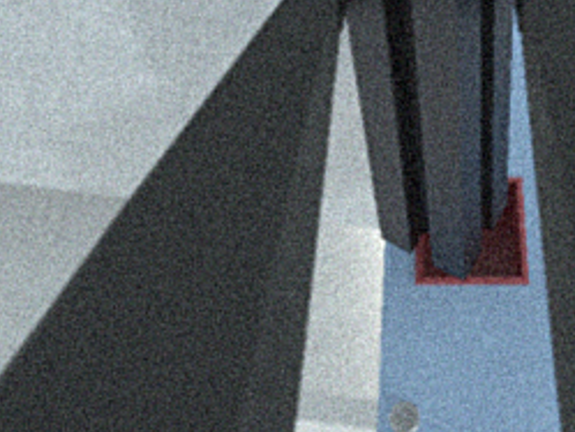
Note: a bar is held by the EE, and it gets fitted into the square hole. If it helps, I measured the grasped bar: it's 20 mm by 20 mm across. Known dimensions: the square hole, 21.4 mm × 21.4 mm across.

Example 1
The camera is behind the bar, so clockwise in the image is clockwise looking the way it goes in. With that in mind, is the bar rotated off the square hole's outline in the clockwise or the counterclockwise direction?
It's rotated off in the clockwise direction.
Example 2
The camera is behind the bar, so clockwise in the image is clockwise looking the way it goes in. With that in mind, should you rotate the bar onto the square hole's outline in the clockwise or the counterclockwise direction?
Rotate it in the counterclockwise direction.
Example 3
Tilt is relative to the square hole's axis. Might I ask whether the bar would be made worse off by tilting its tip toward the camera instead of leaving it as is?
Yes
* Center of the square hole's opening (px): (470, 227)
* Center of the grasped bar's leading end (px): (444, 221)
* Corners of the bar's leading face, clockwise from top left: (426, 166), (507, 203), (464, 281), (380, 239)
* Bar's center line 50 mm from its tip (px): (436, 74)
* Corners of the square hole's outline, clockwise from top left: (421, 181), (517, 181), (522, 276), (420, 276)
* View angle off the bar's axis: 29.6°
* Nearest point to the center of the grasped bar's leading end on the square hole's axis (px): (470, 221)
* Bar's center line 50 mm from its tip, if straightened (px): (441, 102)
